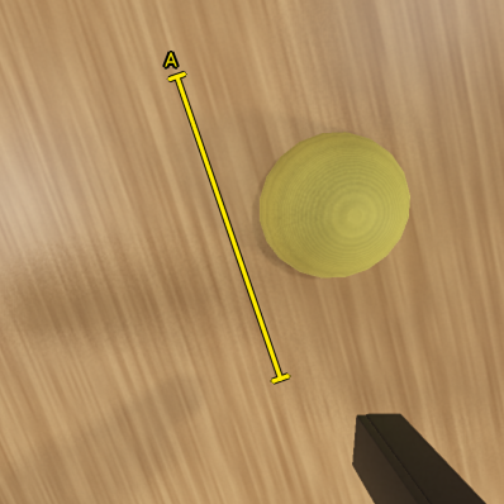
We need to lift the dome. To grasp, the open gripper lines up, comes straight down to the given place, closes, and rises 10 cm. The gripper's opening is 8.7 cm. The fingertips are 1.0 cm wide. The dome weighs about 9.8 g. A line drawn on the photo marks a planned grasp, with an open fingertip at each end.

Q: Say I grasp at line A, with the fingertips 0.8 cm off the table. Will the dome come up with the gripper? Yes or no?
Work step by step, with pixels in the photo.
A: Open fingertips: (177, 76) and (280, 378)
Way in: clear.
Between the pads: nothing. They close 0.6 cm to the side of it.
Answer: No
